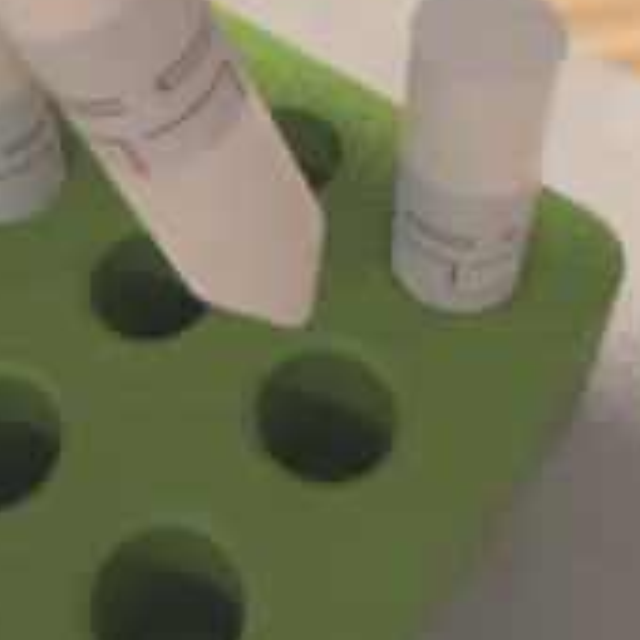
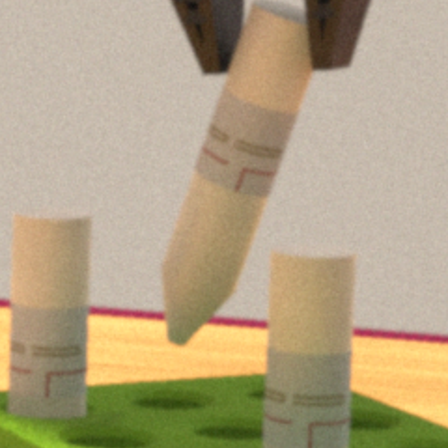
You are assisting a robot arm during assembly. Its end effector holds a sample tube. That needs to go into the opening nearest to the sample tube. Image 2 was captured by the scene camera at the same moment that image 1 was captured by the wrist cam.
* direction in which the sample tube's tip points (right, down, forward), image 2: [-0.29, 0.92, 0.25]
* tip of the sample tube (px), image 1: (294, 311)
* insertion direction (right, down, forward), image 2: [-0.03, 0.99, 0.10]
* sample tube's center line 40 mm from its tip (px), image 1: (152, 83)
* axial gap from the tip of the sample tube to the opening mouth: 13 mm
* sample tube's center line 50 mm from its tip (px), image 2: (253, 120)
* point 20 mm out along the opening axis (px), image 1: (326, 317)
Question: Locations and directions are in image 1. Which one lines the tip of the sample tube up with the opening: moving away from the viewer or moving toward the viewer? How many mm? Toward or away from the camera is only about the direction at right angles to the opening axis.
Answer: toward, 5 mm
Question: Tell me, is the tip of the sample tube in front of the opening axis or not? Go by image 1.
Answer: no
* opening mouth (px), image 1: (325, 407)
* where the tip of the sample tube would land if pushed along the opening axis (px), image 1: (295, 370)
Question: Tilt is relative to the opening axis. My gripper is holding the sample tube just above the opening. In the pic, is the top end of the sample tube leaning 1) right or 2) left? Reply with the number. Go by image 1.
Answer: 2
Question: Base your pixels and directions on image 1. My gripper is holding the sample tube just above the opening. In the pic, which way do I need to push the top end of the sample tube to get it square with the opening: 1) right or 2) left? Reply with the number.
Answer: 1
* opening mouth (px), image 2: (167, 399)
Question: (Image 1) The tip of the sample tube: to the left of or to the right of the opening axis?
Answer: left
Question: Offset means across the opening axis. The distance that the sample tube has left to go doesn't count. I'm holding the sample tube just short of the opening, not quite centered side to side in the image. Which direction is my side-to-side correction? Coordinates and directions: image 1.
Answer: Rightward.
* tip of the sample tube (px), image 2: (175, 342)
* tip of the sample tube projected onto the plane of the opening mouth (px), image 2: (173, 405)
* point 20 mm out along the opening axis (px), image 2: (171, 305)
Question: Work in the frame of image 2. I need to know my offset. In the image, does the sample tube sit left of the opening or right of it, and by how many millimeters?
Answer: Right of it, 1 mm
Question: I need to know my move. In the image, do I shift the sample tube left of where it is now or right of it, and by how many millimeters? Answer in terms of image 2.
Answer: Left of it, 1 mm
